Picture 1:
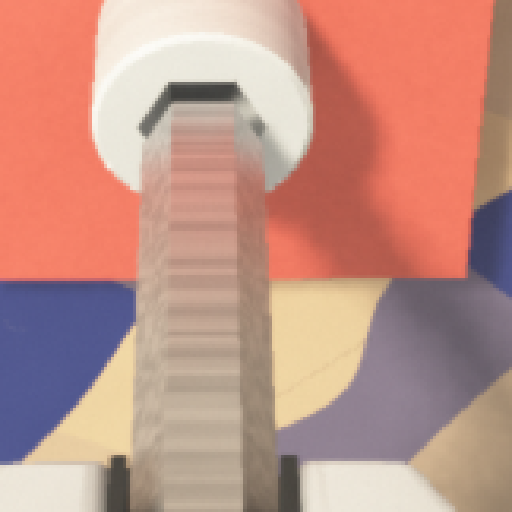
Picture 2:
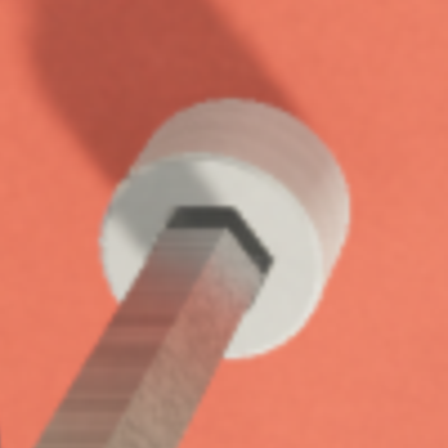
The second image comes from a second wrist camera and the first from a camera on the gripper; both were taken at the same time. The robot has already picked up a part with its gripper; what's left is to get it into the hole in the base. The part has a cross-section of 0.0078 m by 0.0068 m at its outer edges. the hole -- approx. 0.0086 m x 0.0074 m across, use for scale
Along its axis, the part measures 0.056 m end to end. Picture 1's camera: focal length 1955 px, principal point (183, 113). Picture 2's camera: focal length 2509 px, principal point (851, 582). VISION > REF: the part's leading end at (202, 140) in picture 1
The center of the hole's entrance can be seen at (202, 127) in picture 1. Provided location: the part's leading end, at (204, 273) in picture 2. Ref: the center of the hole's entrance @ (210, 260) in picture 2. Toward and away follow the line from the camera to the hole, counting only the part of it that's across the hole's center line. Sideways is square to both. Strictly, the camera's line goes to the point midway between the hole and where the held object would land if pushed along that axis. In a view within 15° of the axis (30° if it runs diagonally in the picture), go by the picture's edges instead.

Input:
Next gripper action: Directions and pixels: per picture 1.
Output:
It's lined up and straight, so guide it straight in.
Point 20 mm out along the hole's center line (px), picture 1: (204, 340)
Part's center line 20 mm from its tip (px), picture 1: (203, 357)
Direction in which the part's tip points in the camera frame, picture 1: [0.01, -0.60, 0.80]
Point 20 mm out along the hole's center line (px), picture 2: (133, 396)
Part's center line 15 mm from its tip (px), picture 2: (148, 375)
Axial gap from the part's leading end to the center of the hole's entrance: 1.7 mm
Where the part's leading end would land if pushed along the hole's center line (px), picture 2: (210, 263)
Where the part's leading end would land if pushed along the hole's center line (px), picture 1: (202, 124)
